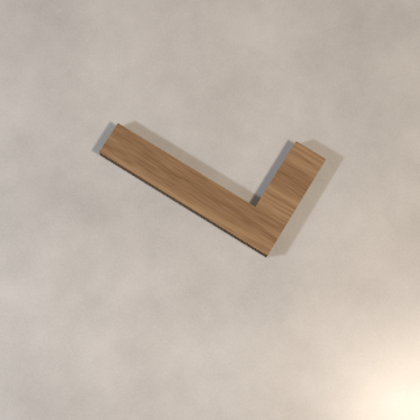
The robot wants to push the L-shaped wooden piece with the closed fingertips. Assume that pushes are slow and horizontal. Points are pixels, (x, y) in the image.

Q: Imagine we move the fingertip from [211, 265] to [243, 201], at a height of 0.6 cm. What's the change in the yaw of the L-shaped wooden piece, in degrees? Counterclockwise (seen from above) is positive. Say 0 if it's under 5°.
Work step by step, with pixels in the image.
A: In the image, it goes mostly up.
The center of mass is at [219, 188].
The push's line passes right of the center of mass.
Pushing up, right of the center of mass, turns it counterclockwise.
Answer: 22
